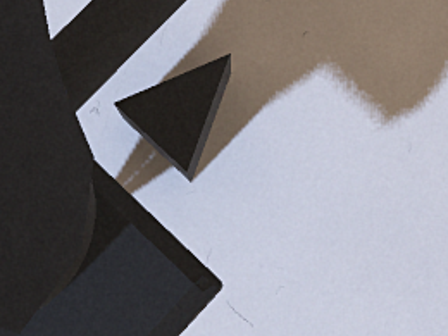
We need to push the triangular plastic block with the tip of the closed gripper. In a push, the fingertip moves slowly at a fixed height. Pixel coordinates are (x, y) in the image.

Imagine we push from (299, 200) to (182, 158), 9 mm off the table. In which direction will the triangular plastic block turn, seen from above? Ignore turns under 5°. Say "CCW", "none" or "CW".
CW
